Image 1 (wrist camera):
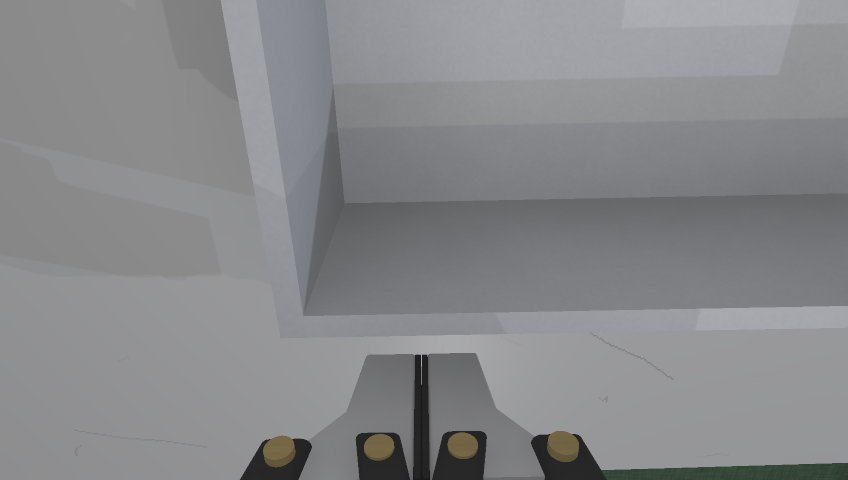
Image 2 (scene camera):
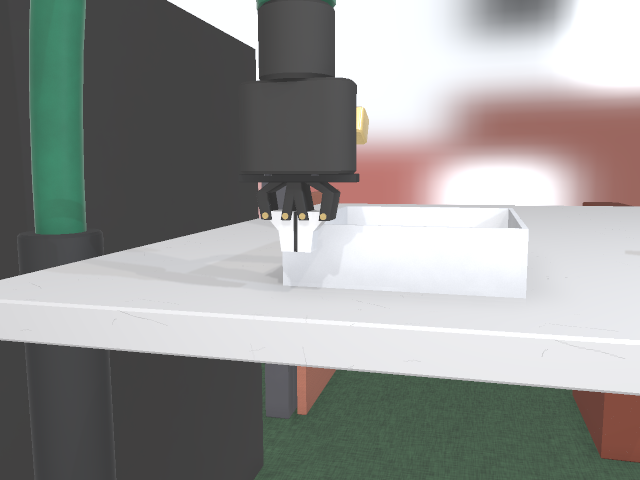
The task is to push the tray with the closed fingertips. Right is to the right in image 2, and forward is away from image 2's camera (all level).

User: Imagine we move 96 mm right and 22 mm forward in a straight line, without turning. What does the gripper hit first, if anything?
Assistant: The tray
